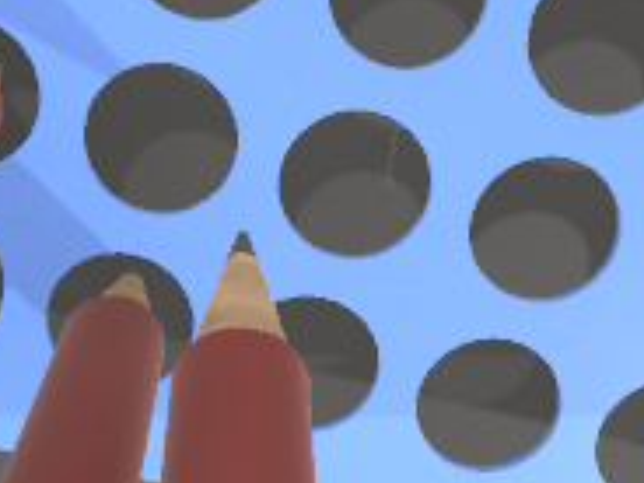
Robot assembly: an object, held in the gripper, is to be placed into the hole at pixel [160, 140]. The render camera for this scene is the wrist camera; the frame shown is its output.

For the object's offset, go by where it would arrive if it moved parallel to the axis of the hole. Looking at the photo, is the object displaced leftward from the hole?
No
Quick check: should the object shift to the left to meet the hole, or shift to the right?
It should shift to the left.
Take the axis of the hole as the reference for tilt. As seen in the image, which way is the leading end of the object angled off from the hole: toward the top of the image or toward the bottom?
top
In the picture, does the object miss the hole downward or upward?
It misses downward in the picture.
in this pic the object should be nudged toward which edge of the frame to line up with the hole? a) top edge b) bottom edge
a
